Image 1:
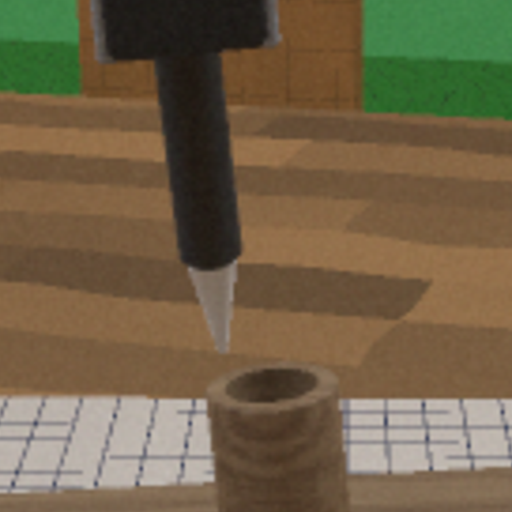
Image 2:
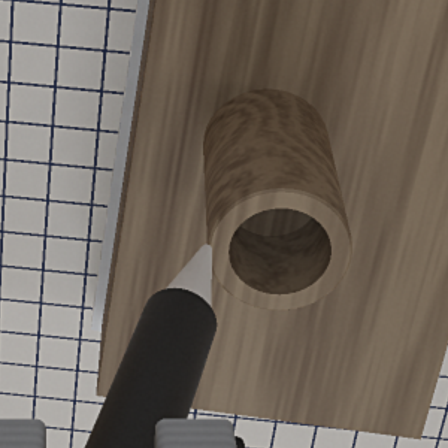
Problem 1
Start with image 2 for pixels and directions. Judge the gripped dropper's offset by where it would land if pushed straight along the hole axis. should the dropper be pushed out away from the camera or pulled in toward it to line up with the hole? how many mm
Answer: pushed out away from the camera, 8.5 mm
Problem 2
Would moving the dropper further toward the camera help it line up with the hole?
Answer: No
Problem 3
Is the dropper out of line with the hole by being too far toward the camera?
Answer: Yes
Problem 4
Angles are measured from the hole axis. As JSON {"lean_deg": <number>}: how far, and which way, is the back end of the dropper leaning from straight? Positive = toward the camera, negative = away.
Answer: {"lean_deg": 2.0}
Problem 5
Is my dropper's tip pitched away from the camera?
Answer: Yes.
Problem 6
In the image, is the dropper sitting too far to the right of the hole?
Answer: No
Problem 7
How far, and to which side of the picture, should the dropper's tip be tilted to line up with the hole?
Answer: 12.5° to the left
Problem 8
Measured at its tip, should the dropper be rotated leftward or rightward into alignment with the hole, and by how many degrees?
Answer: Leftward, 12.5°
